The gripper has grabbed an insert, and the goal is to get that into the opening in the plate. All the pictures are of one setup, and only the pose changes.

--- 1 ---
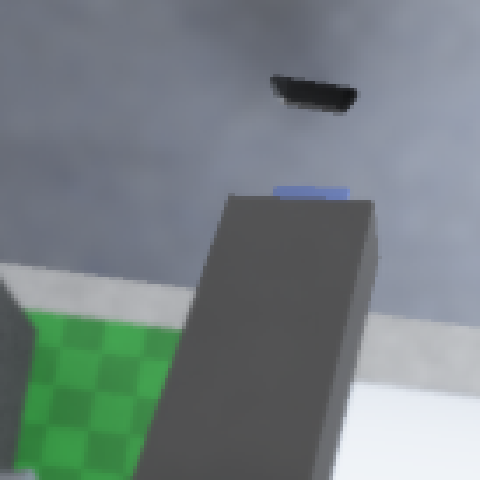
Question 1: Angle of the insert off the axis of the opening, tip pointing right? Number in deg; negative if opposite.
3

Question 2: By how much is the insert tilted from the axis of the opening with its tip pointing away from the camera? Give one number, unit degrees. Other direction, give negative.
4

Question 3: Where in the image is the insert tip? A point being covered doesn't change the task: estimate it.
[314, 195]

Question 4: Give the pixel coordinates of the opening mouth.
[313, 95]

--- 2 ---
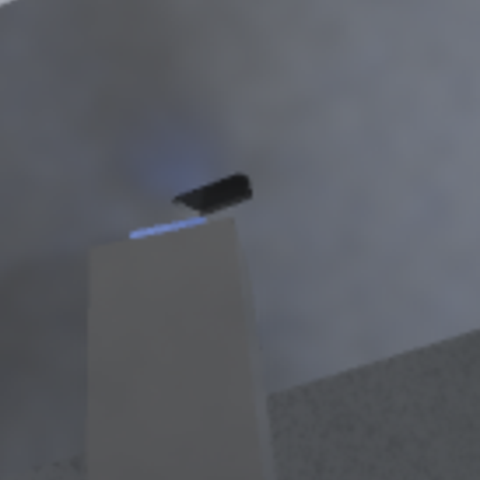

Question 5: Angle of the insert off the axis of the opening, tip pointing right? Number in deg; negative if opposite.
-7

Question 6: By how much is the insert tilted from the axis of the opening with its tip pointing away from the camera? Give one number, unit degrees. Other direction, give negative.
15

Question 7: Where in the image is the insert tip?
[169, 232]

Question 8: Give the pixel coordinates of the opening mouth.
[215, 196]

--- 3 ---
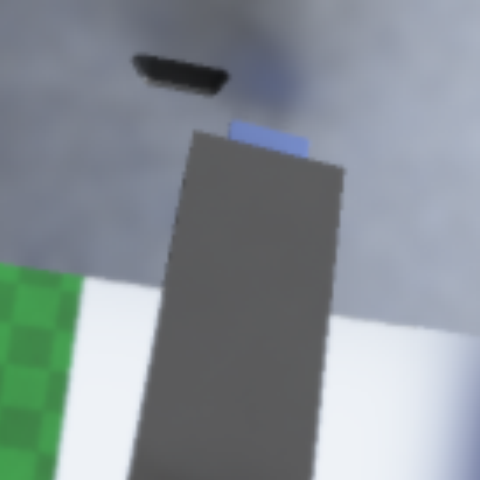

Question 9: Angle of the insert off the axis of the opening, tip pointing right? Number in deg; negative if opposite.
2

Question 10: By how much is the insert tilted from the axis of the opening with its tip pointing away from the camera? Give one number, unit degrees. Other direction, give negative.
-1

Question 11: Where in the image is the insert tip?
[268, 137]

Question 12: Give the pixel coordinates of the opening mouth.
[180, 76]

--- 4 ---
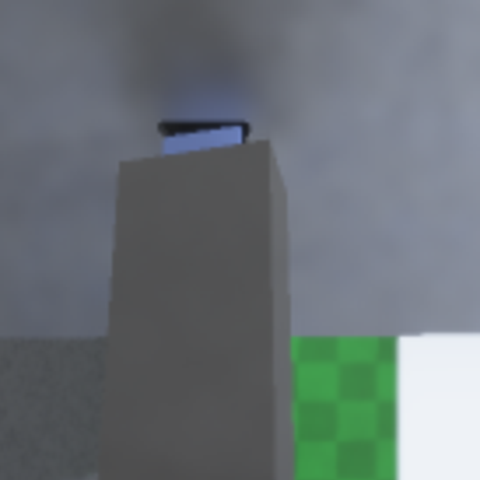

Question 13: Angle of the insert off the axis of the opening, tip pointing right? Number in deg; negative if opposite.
-6

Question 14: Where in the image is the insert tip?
[205, 139]

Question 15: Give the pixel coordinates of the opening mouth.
[205, 135]

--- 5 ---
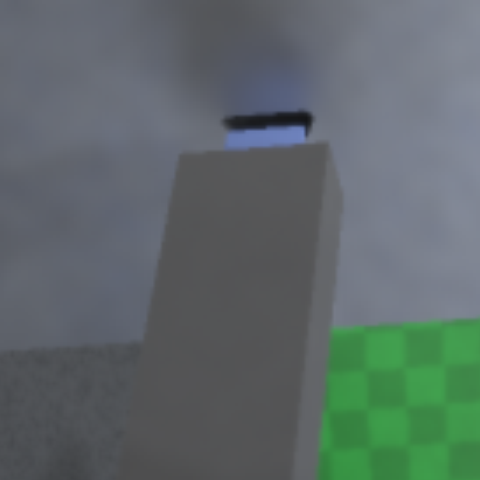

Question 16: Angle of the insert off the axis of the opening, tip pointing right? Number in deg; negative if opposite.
0

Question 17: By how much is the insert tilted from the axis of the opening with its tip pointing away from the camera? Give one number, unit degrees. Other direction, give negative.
0

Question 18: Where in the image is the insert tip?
[268, 137]

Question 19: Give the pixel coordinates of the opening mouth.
[269, 127]
